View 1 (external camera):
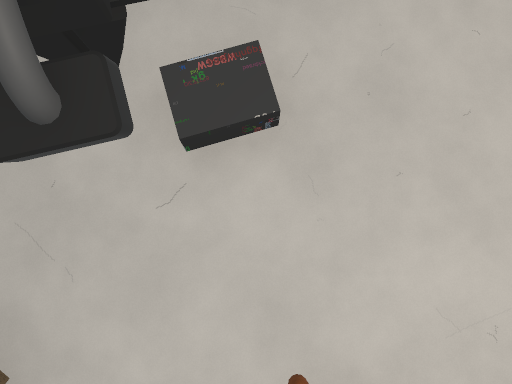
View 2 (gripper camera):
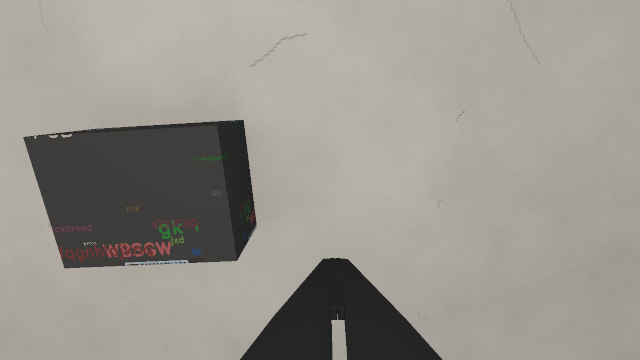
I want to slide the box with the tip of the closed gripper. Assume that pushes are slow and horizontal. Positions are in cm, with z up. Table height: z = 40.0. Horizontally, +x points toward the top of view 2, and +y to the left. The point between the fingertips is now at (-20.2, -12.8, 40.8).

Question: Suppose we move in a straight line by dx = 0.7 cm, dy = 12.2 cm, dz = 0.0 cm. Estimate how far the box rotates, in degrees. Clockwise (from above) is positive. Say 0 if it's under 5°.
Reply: 0

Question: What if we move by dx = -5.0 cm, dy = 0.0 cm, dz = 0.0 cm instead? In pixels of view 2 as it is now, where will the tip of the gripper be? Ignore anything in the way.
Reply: (333, 357)

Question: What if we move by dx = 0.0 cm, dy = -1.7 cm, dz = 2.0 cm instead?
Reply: (383, 292)
